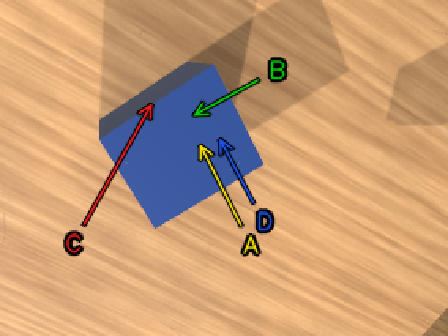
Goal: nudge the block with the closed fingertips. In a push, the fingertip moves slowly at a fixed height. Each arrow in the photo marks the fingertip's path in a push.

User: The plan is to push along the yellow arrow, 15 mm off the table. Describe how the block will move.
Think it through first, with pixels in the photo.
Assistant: The push goes from (240, 225) to (200, 146).
In the photo, it goes mostly up.
The center of mass is at (172, 139). Projected to the push's height, it's at (168, 134).
The push's line passes right of the center of mass.
Pushing up, right of the center of mass, turns it counterclockwise.
Answer: It slides, and turns counterclockwise by about 15° (seen from above).
